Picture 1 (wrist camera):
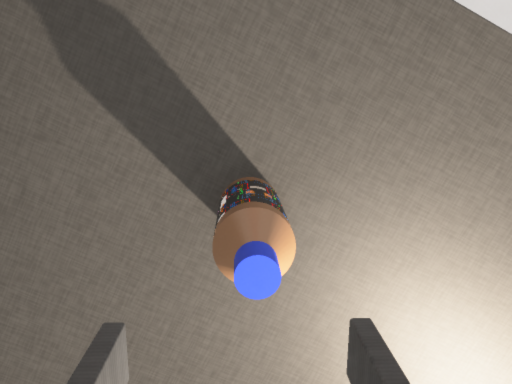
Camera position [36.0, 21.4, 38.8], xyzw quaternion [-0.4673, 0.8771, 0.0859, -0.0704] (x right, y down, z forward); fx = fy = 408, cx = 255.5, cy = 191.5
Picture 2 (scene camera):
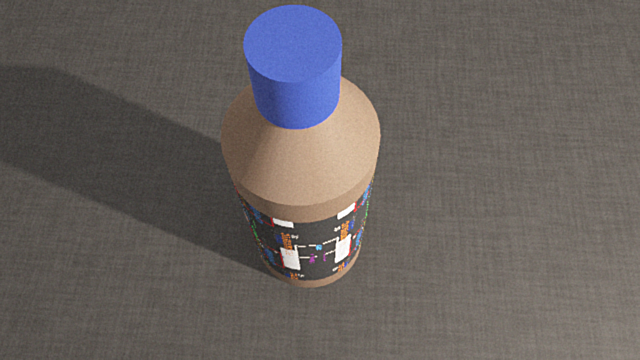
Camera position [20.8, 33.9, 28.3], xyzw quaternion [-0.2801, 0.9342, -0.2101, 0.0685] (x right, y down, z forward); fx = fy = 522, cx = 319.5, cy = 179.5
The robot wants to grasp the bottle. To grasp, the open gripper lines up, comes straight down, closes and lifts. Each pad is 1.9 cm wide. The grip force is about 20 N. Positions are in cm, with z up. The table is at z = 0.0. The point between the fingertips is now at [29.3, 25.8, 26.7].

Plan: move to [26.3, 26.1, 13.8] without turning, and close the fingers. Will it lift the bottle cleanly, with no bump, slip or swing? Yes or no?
Yes

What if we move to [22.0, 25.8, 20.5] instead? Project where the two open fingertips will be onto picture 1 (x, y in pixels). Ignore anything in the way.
[248, 383] and [388, 380]

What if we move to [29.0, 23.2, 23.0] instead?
[208, 270] and [382, 268]

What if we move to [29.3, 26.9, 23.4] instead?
[129, 315] and [305, 312]

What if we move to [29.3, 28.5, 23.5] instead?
[96, 337] and [273, 334]

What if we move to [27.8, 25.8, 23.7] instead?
[170, 334] and [347, 331]

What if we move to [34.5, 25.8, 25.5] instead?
[41, 215] and [261, 214]

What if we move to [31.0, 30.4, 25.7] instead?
[1, 365] and [208, 361]
